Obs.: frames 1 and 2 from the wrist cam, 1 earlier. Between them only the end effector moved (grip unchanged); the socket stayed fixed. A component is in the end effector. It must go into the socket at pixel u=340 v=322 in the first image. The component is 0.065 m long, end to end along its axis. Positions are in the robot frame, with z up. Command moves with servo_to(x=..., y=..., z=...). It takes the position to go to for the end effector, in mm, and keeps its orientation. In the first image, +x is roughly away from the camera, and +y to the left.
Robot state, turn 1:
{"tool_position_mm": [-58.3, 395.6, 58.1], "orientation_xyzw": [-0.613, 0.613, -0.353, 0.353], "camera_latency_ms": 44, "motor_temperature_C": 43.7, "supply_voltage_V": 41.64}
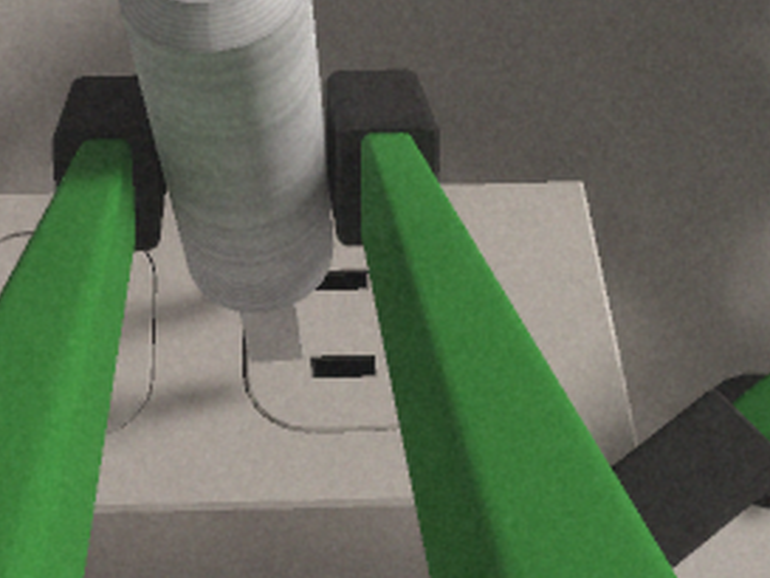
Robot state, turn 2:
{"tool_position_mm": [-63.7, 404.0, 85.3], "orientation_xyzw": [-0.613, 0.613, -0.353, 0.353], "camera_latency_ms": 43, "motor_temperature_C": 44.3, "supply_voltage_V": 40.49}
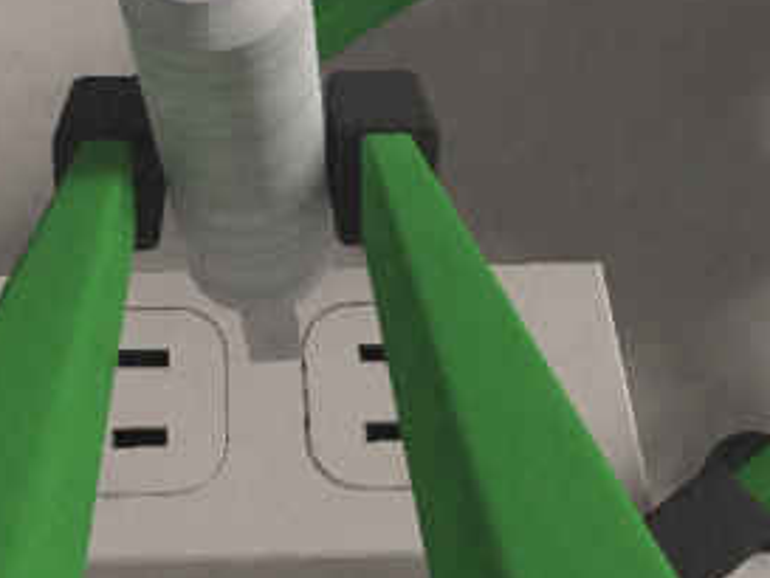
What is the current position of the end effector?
[-63.7, 404.0, 85.3]
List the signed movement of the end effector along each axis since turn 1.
[-5.4, 8.4, 27.2]
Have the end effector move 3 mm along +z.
servo_to(x=-63.7, y=404.0, z=88.3)
